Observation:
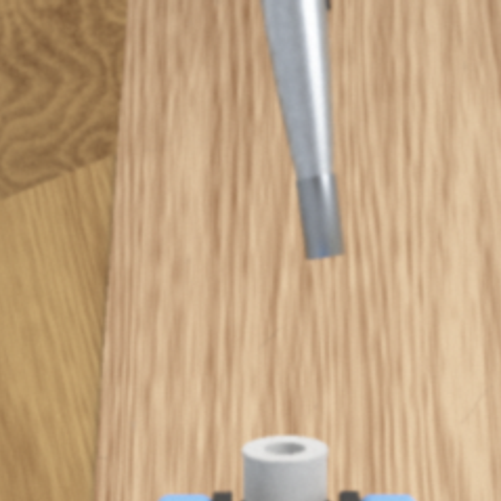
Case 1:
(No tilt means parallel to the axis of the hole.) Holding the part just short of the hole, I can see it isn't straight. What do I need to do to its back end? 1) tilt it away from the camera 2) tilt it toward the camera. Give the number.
2

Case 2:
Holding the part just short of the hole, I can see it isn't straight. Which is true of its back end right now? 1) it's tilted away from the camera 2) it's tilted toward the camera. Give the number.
1

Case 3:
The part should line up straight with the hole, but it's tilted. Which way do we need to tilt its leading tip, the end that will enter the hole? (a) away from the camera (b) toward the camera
a

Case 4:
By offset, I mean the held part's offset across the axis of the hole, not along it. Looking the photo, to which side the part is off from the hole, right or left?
Right

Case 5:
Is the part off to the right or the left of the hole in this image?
The right

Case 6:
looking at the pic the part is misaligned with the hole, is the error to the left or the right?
to the right

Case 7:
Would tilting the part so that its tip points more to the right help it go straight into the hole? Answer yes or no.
no

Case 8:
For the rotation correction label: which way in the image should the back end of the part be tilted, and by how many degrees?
Right, 8°
